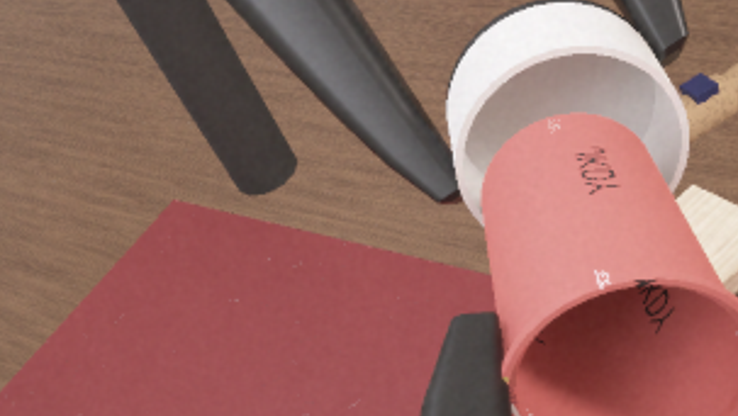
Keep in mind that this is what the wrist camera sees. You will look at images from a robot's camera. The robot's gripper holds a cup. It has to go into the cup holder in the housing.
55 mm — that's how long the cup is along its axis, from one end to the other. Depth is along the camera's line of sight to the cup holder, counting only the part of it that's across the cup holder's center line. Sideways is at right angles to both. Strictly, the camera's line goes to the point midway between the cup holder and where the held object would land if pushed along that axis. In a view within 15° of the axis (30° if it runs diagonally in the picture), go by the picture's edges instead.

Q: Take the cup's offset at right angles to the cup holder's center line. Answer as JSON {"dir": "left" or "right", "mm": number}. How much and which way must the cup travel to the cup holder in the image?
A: {"dir": "right", "mm": 3.2}
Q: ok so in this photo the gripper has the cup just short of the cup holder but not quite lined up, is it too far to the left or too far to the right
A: too far to the left
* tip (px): [568, 192]
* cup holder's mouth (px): [572, 157]
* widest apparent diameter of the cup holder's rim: 222 px
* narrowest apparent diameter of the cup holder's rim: 188 px
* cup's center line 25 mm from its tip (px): [593, 267]
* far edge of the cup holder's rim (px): [601, 240]
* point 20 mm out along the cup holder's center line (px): [591, 208]
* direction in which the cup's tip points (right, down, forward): [-0.09, -0.58, 0.81]
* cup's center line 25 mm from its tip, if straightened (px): [593, 267]
